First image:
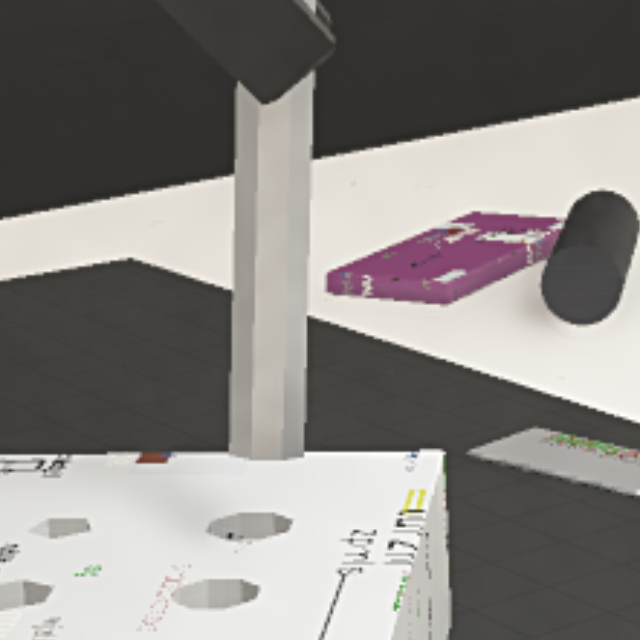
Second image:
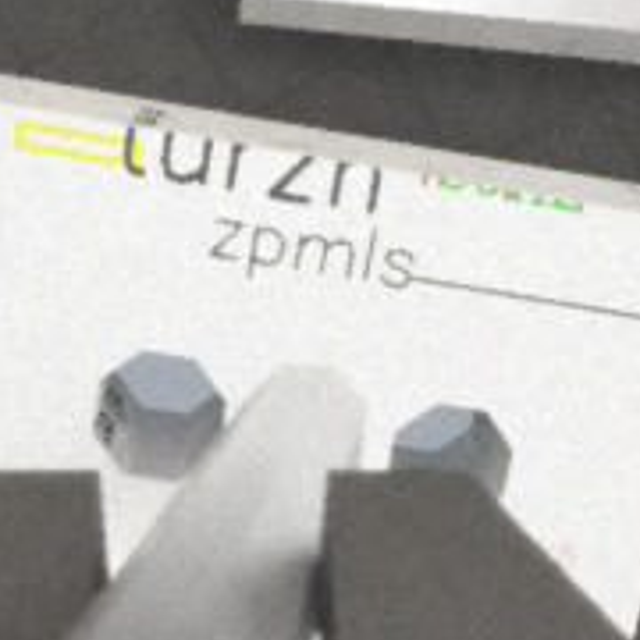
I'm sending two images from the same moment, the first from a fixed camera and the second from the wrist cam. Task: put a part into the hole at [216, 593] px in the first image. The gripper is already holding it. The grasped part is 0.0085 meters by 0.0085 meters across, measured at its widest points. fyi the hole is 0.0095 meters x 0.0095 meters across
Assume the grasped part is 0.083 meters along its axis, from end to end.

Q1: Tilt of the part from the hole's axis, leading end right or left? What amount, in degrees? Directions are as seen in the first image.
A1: Left, 5°
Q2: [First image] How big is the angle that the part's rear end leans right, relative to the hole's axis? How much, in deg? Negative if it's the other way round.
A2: 5
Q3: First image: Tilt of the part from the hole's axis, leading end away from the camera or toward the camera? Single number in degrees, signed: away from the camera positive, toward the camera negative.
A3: -6
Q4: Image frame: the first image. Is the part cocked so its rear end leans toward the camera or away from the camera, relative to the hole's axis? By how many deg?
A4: Away, 6°
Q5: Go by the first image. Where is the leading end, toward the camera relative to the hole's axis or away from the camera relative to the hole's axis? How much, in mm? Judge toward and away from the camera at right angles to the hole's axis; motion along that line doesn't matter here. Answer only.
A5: Away, 11.5 mm
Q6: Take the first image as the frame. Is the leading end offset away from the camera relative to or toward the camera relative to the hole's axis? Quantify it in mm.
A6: Away, 11.5 mm
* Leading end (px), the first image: x=266, y=453
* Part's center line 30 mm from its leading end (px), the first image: x=272, y=191
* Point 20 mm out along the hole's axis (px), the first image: x=204, y=421
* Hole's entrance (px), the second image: x=449, y=465
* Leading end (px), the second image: x=305, y=424
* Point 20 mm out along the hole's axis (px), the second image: x=479, y=546
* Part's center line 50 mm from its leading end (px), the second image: x=208, y=623
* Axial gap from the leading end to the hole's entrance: 12.4 mm
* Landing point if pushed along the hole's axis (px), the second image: x=301, y=384
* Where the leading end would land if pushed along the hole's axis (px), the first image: x=272, y=555
